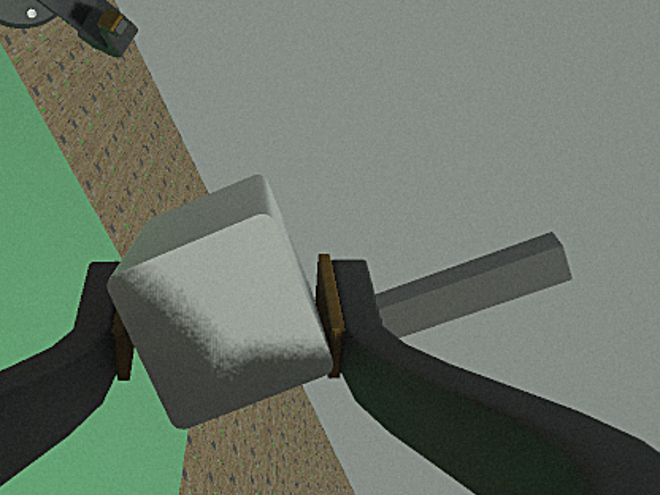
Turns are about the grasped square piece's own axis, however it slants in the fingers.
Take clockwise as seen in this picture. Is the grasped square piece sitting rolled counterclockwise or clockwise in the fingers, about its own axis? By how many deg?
23° counterclockwise
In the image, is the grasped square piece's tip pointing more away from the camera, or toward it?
away
